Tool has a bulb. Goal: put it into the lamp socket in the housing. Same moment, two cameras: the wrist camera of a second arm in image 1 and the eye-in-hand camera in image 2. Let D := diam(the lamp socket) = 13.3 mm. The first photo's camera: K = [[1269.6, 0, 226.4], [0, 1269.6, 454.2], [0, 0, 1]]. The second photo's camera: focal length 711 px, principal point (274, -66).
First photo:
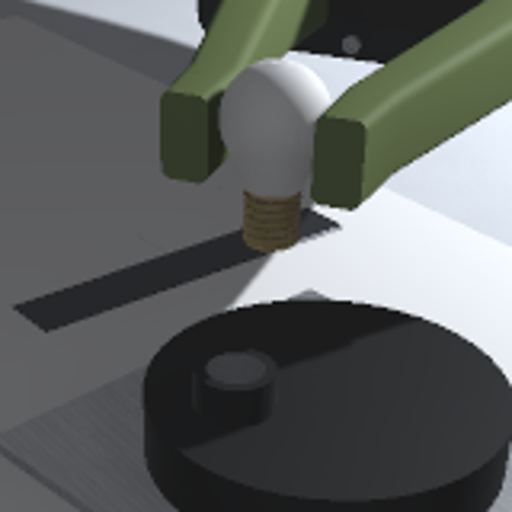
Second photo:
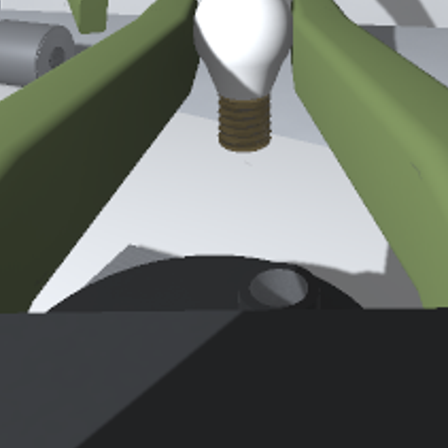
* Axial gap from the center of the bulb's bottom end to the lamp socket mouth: 0.0338 m
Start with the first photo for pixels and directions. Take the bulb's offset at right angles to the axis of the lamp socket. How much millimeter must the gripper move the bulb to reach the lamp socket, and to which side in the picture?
6.3 mm to the left
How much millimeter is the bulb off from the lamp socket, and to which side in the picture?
6.3 mm to the right
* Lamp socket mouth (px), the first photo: (236, 368)
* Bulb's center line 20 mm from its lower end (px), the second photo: (243, 54)
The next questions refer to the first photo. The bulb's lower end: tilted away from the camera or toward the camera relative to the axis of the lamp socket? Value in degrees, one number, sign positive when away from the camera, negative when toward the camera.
0
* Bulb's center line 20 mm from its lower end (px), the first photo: (274, 146)
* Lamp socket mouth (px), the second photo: (279, 287)
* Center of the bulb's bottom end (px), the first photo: (270, 240)
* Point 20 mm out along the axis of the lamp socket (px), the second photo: (278, 204)
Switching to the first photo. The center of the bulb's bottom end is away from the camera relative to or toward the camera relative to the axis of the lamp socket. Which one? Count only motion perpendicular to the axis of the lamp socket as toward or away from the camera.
Toward
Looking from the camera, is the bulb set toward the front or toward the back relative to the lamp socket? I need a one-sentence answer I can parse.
It is set toward the front.
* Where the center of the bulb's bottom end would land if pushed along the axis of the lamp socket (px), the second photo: (246, 281)
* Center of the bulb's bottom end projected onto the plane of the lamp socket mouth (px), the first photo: (264, 380)
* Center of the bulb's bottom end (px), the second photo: (244, 141)
